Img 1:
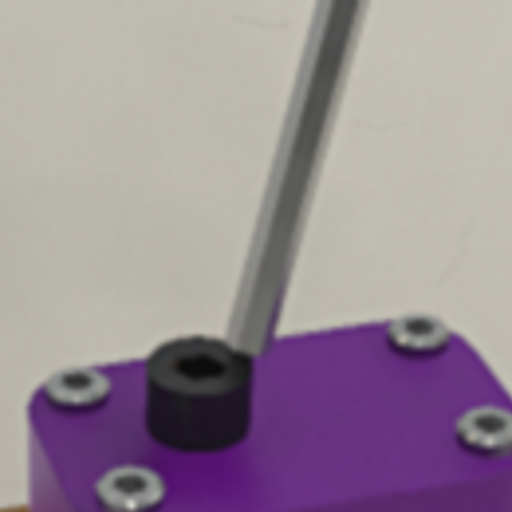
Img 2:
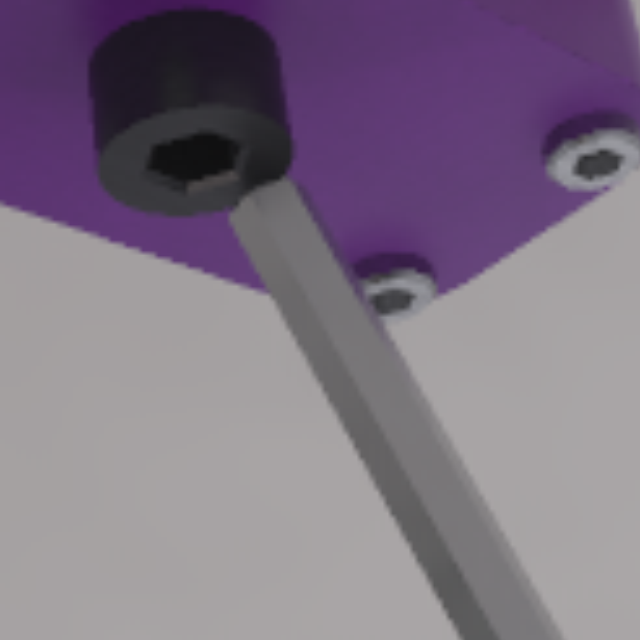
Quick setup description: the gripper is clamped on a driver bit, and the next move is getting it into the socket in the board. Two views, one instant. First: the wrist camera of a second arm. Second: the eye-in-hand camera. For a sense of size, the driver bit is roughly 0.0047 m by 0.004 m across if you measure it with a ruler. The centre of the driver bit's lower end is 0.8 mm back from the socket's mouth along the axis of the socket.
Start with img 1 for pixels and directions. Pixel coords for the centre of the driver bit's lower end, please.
(246,349)
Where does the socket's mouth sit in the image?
(199,364)
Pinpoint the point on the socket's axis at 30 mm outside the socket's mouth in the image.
(211,59)
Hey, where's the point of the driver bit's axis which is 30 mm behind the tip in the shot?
(336,26)
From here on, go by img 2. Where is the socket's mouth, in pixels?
(196,162)
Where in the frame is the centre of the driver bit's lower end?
(264,198)
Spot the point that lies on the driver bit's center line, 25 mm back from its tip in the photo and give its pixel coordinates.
(480,582)
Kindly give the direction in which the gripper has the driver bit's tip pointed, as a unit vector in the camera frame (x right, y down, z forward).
[-0.52, -0.76, 0.38]
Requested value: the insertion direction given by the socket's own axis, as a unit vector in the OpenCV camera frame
[-0.24, -0.79, 0.56]
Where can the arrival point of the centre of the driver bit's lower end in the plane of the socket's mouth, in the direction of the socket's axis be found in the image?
(262,186)
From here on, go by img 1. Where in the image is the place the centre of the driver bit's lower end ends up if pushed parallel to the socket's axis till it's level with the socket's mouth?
(245,356)
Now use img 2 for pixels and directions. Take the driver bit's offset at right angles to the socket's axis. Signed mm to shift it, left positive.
3.3 mm
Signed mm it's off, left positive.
-3.3 mm
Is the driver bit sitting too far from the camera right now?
Yes
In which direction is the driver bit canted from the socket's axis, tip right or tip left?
left
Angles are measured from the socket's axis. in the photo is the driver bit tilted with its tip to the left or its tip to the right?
left
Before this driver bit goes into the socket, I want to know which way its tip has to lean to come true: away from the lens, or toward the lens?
Away from the lens
